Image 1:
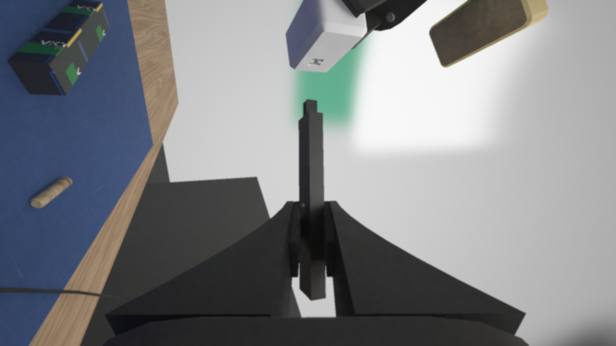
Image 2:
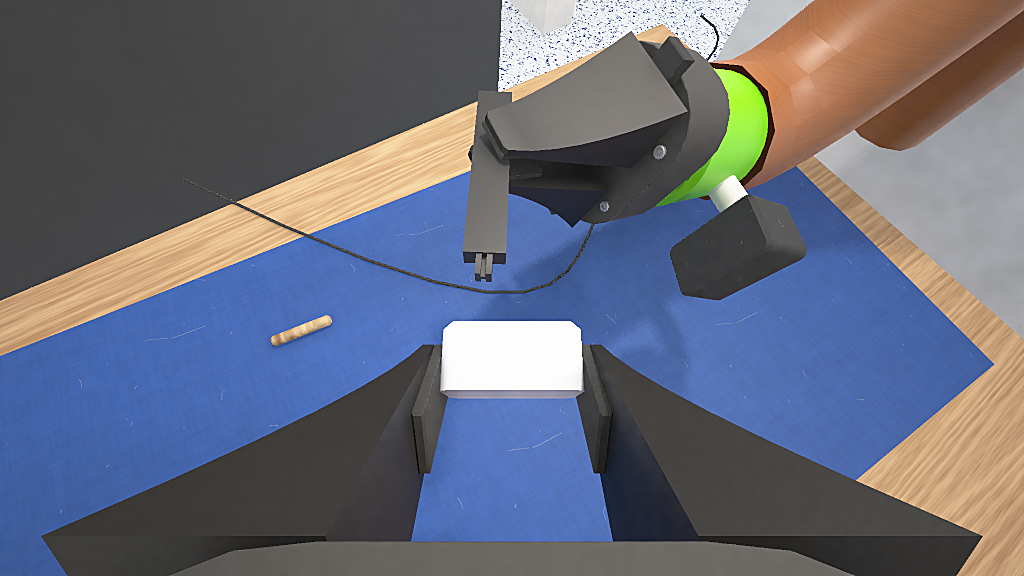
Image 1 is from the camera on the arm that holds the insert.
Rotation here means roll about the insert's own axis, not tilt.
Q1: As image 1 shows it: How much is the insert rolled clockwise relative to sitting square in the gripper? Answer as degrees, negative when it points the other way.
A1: 22.9
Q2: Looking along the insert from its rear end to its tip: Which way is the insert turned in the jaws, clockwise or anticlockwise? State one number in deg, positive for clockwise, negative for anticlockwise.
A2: 22.9
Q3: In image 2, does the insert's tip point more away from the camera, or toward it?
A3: toward
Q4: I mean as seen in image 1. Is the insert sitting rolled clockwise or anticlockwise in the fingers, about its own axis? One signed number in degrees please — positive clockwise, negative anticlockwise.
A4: 22.9
